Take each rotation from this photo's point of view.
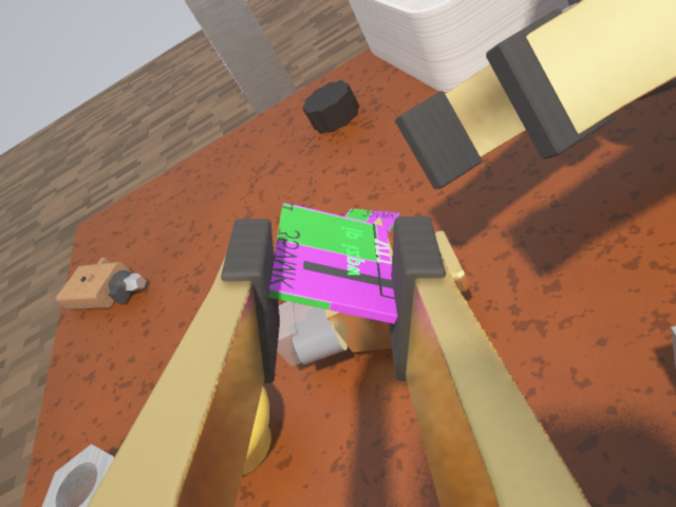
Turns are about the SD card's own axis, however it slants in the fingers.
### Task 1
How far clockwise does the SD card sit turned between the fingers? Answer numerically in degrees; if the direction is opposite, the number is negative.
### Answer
+16
